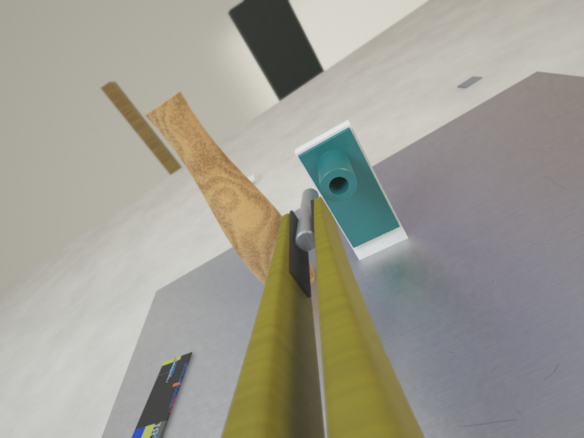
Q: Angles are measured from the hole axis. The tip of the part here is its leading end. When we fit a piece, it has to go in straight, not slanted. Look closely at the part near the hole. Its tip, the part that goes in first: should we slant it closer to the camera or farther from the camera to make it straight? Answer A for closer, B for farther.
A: A
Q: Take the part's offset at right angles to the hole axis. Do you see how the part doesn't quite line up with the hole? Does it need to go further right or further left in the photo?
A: It needs to go further right.
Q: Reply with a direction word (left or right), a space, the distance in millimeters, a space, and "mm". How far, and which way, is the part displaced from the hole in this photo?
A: left 15.3 mm
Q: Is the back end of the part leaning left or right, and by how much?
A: Left, 2.1°
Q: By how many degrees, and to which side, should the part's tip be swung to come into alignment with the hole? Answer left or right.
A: 2.1 degrees, left
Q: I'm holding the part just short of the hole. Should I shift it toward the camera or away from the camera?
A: I should shift it toward the camera.
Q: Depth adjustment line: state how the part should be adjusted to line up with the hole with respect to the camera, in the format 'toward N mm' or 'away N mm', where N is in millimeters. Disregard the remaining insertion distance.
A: toward 2.3 mm
